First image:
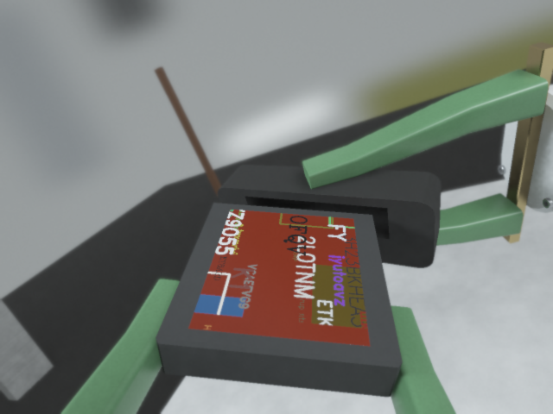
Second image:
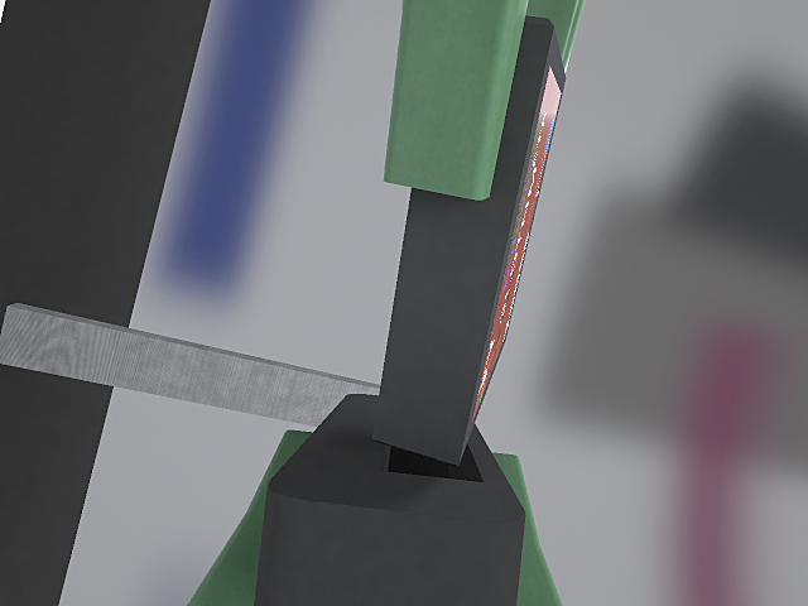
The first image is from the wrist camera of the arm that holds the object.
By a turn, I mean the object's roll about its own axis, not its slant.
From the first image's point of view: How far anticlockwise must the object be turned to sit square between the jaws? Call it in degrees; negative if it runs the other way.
-2

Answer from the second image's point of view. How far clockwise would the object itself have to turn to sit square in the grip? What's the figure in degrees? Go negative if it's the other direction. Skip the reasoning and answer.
2
